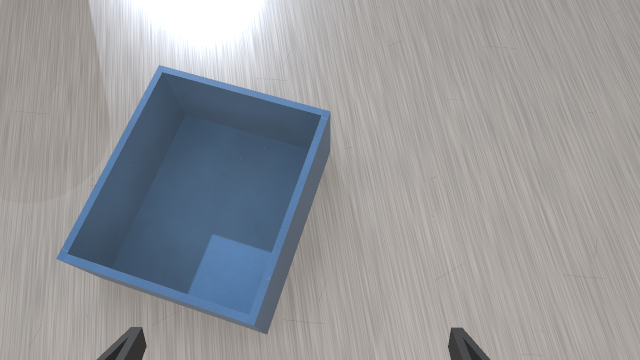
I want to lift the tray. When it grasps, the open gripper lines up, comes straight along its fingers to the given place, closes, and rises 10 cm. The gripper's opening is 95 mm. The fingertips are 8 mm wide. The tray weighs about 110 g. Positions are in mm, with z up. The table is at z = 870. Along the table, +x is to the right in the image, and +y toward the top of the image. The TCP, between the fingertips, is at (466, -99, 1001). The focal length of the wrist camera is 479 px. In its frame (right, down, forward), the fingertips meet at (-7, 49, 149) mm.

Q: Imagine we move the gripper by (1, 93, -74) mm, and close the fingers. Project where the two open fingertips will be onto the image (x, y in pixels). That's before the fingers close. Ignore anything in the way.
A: (220, 163) and (400, 162)

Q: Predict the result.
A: The fingers miss it, and close on air.

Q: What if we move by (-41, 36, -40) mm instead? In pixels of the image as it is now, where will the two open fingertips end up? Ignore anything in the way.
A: (93, 254) and (319, 254)

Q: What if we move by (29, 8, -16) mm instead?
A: (246, 316) and (520, 317)
